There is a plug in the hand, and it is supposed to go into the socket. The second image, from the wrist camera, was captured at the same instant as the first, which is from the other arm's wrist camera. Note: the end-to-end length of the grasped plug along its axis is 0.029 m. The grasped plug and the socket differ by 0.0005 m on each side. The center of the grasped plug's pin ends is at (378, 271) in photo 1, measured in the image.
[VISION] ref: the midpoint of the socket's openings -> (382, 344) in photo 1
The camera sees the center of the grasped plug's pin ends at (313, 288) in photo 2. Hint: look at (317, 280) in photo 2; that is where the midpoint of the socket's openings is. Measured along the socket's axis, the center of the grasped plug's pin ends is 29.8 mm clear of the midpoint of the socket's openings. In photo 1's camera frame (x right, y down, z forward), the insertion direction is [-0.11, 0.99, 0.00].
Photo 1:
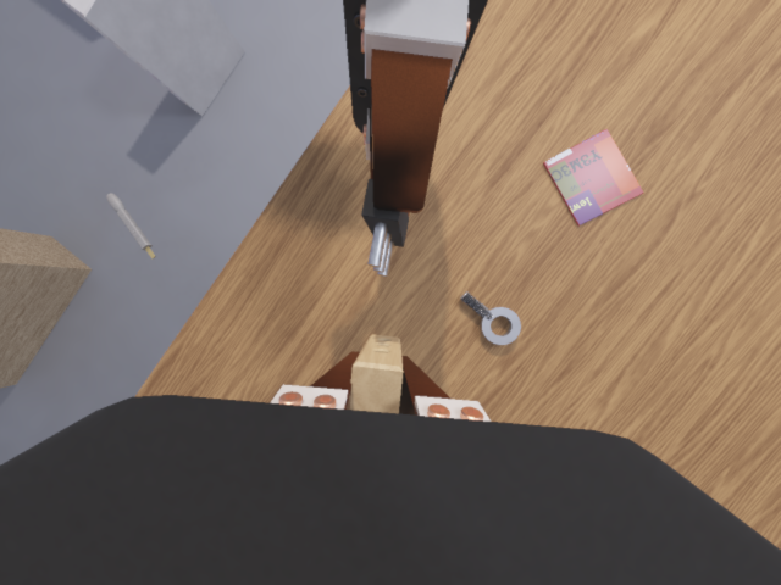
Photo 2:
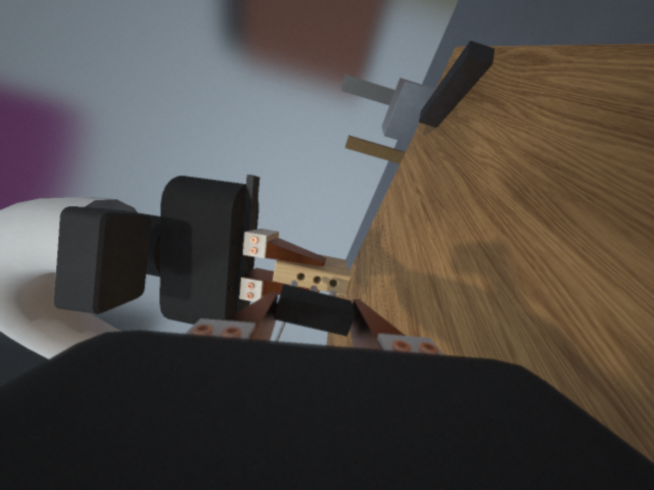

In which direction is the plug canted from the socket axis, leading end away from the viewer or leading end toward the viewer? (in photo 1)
Toward

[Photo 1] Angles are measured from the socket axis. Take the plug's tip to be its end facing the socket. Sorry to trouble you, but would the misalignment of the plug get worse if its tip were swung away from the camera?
No

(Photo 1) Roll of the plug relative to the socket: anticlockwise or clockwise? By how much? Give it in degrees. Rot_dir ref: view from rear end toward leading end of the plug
Clockwise, 5 deg

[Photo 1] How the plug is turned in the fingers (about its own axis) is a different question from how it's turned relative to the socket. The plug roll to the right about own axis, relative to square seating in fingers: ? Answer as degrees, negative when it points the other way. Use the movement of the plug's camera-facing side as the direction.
-11

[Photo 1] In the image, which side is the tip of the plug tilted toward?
Left

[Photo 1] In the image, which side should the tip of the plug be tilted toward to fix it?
Right

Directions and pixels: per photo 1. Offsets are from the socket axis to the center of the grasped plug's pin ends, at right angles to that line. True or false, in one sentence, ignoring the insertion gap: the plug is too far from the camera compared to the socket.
False, it is not too far from the camera.

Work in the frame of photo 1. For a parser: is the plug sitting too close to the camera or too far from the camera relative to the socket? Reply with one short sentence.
It is too close to the camera.
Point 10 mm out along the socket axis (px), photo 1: (385, 320)
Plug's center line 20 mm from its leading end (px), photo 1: (387, 223)
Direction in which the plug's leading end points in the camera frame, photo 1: [-0.19, 0.98, -0.06]
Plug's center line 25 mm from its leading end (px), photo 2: (314, 312)
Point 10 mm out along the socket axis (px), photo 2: (317, 285)
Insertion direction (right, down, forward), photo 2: [-0.01, -0.19, 0.98]
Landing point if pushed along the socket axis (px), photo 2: (314, 273)
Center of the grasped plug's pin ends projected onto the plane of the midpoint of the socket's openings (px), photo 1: (370, 344)

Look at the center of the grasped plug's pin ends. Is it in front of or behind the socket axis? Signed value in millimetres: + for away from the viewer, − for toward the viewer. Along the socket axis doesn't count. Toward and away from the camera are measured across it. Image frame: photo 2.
-5.2

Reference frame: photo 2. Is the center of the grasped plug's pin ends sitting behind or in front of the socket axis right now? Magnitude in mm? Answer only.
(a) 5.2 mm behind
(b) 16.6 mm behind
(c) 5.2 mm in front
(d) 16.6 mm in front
c
